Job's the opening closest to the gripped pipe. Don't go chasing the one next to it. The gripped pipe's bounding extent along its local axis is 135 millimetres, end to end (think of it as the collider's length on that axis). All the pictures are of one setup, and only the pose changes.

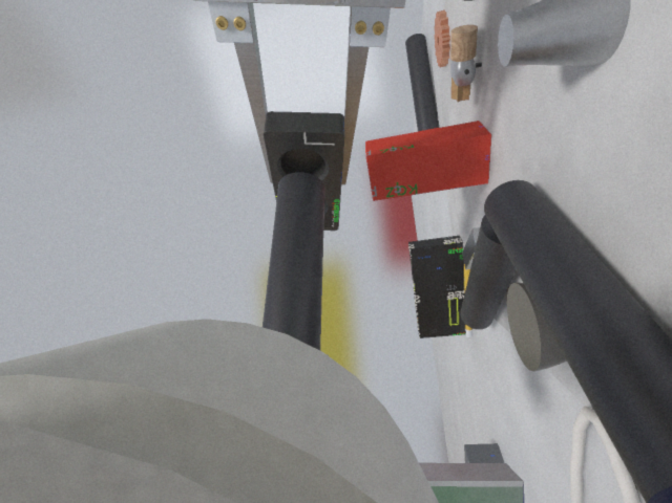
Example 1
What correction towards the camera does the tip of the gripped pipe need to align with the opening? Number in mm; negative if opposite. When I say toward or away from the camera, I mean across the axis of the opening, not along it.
0.0
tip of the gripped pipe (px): (301, 188)
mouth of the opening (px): (303, 168)

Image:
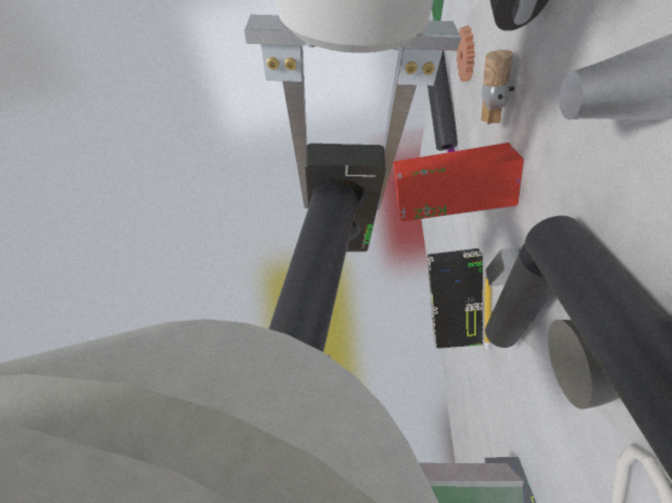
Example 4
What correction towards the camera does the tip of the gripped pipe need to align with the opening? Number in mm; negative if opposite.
-2.8
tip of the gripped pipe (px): (335, 197)
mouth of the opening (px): (340, 196)
